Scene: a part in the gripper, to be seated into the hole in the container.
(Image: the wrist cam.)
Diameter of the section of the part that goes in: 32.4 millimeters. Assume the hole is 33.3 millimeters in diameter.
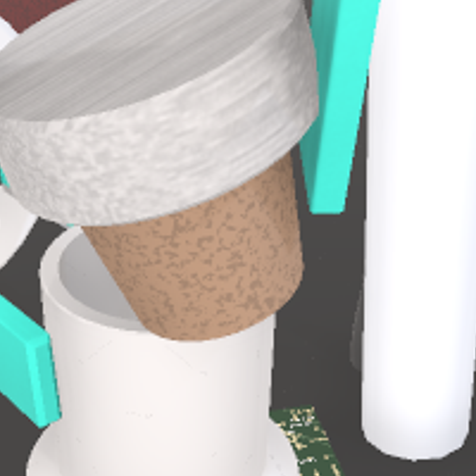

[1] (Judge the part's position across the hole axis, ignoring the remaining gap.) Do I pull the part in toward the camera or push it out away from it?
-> Push it out away from the camera, 12.5 mm.

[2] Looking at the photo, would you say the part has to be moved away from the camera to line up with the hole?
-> Yes

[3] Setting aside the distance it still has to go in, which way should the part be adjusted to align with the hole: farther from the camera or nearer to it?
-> Farther

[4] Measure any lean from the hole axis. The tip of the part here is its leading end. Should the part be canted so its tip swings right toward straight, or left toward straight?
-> Left

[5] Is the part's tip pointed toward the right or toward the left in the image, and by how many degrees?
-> Toward the right, 17°

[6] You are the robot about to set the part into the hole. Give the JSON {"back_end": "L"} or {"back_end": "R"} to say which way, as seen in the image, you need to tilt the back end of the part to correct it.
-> {"back_end": "R"}

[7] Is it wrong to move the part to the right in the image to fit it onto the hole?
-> Yes

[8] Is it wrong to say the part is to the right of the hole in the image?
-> No

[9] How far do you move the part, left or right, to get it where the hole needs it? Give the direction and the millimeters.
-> 9.5 mm left
